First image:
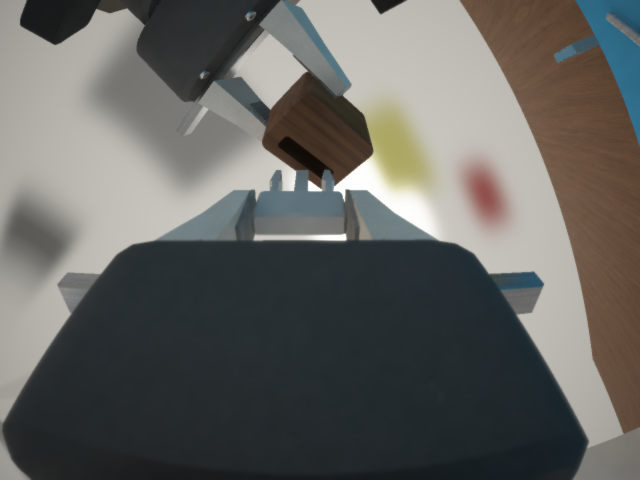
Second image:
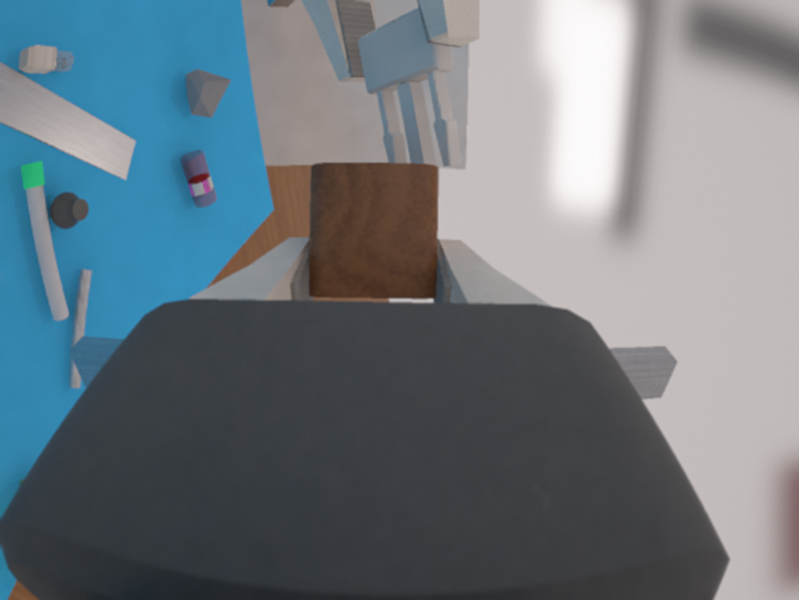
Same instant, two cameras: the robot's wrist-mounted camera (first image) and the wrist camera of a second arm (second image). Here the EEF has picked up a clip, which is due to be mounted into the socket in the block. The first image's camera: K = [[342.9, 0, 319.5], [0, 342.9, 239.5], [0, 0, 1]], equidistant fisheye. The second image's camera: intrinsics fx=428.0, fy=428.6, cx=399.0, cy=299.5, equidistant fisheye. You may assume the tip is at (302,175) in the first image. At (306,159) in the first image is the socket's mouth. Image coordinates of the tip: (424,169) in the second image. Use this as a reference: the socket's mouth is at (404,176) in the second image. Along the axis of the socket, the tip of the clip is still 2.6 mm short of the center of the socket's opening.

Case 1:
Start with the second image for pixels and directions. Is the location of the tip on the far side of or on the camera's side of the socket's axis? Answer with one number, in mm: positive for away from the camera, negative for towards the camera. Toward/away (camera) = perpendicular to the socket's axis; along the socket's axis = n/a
3.4
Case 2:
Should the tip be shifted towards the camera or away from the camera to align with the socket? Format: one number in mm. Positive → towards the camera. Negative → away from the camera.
3.4
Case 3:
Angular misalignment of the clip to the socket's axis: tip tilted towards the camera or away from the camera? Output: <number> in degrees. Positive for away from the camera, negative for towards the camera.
9.8
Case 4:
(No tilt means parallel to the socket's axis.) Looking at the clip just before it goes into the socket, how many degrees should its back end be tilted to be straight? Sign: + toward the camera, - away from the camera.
-9.8°
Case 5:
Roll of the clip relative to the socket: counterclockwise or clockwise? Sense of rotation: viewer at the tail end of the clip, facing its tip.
Counterclockwise
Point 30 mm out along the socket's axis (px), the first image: (303,206)
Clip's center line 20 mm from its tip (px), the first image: (301,194)
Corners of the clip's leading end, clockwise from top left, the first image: (275,169), (329,169), (329,180), (275,181)
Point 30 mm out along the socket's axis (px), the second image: (406,73)
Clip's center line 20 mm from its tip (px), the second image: (412,99)
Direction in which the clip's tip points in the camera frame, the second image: [0.17, 0.94, 0.28]
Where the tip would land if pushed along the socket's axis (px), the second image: (424,179)
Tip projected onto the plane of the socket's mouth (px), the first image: (302,171)
